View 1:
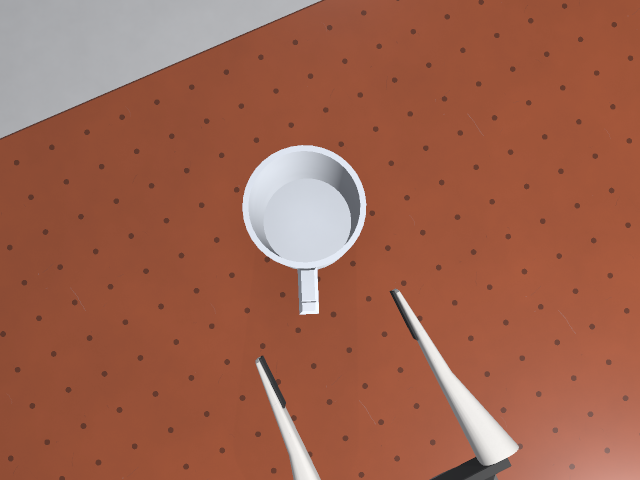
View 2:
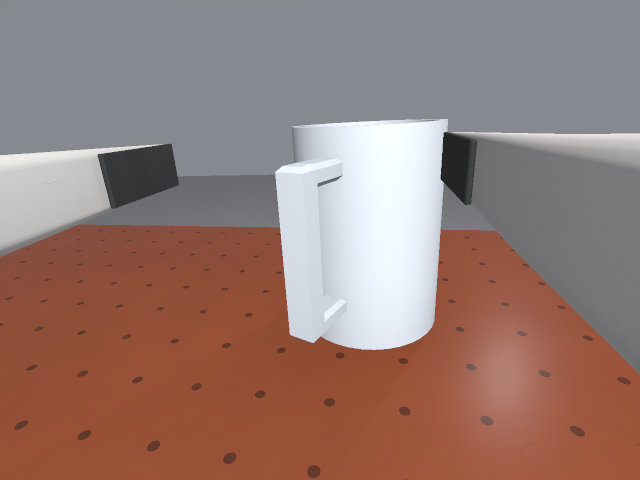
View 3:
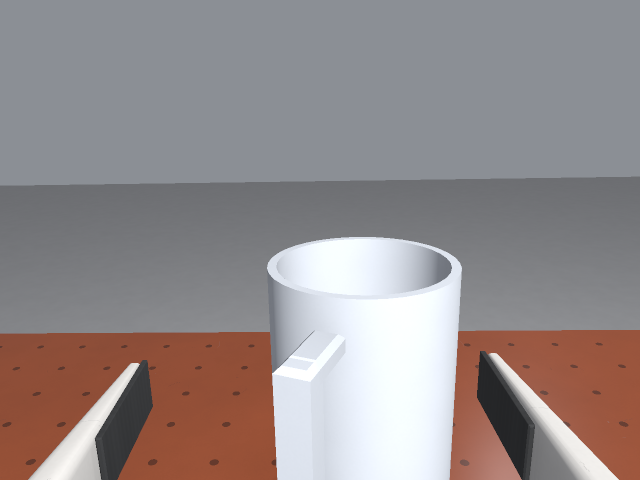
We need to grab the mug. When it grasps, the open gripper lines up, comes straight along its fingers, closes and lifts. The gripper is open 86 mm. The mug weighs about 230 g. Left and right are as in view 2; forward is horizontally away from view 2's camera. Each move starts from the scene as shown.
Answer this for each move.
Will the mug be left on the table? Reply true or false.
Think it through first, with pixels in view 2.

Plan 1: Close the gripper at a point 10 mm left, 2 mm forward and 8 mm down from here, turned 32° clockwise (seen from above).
Open fingertips: [201, 177] and [384, 201]
Their height above the table: 86 mm
Way in: clear.
Between the pads: nothing. They close 9 mm short of it.
Answer: true

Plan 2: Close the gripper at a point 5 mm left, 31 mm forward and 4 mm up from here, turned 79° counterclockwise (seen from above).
Open fingertips: [231, 153] and [326, 134]
Their height above the table: 98 mm
Way in: a finger hits the mug at [446, 119].
Answer: true
